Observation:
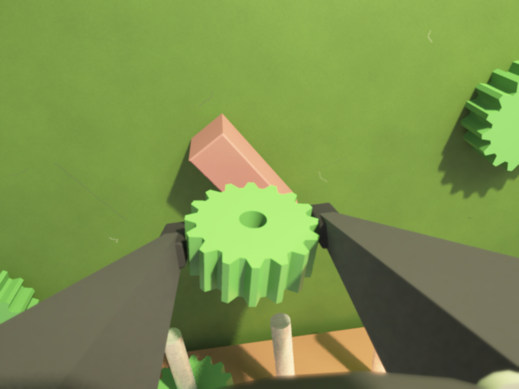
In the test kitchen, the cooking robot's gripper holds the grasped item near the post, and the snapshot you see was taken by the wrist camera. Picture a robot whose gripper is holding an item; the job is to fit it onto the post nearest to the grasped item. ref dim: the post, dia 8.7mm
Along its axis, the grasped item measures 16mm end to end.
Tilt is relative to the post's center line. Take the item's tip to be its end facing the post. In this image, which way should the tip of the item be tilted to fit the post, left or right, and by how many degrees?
Right, 9 degrees
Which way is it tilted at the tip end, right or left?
left
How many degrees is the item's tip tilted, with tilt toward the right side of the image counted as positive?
-9°
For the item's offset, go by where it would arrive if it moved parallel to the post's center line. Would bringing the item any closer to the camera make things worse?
Yes
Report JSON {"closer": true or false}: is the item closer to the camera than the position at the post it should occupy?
{"closer": true}
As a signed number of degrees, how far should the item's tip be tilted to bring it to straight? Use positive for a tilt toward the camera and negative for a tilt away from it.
+4°
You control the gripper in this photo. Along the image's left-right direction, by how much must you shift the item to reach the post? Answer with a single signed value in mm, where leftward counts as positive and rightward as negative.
-8.7 mm
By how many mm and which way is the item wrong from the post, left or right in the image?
8.7 mm left
